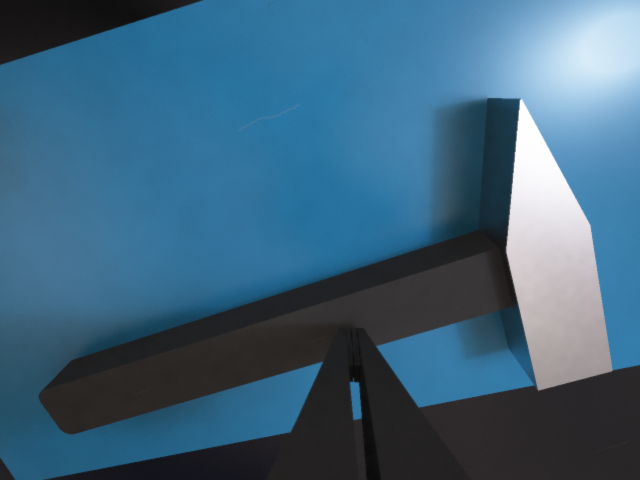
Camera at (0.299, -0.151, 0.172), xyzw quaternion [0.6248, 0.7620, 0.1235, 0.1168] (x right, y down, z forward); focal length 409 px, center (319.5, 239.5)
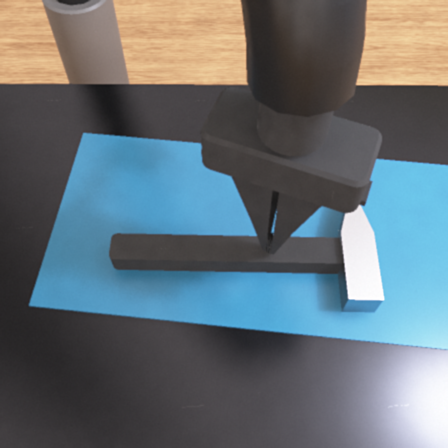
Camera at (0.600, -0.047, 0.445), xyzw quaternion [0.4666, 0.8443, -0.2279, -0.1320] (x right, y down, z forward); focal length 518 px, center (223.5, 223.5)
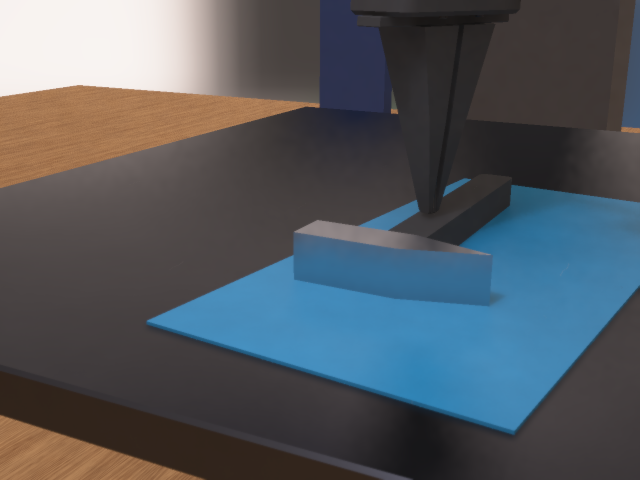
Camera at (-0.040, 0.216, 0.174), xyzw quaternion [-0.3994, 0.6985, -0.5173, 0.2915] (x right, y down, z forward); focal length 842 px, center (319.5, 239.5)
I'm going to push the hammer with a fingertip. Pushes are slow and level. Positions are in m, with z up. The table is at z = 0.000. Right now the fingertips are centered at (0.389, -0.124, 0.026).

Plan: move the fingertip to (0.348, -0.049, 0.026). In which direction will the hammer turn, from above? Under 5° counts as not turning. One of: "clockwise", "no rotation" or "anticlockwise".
no rotation

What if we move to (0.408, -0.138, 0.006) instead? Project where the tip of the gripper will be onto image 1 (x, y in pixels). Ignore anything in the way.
(311, 340)

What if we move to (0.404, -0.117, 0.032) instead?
(361, 376)
